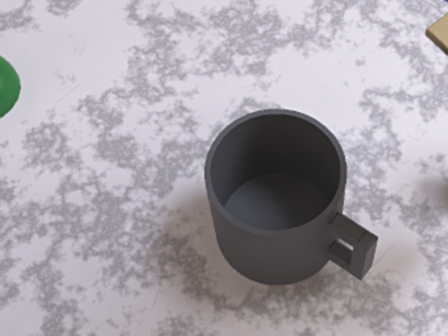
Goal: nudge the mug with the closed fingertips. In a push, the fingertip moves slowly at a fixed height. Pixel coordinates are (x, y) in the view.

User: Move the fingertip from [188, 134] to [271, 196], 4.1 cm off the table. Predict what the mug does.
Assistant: It slides along with almost no turn.
